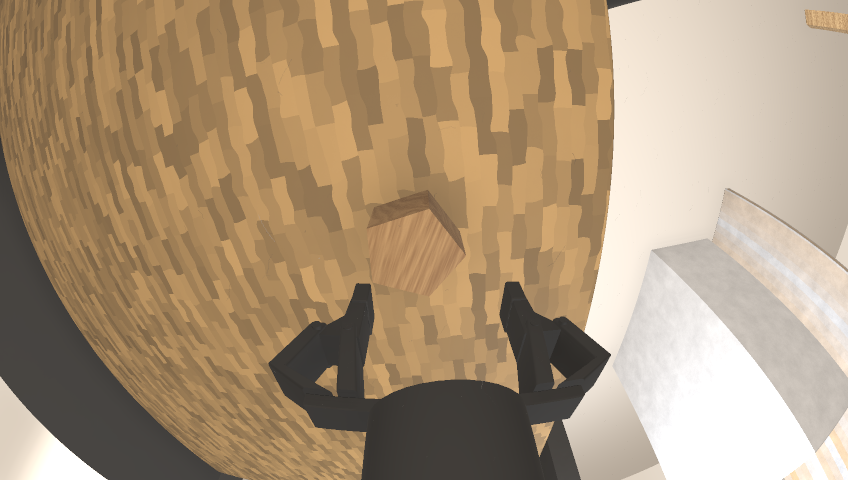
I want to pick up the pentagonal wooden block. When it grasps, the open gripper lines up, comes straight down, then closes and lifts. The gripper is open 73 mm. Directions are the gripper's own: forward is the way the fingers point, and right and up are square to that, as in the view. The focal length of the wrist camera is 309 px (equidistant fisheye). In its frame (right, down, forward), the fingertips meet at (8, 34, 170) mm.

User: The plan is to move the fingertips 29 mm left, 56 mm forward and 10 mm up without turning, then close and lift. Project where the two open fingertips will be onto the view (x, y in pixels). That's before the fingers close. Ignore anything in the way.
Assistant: (341, 238) and (445, 238)

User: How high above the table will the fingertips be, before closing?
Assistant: 6 mm

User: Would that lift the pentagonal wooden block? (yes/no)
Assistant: no
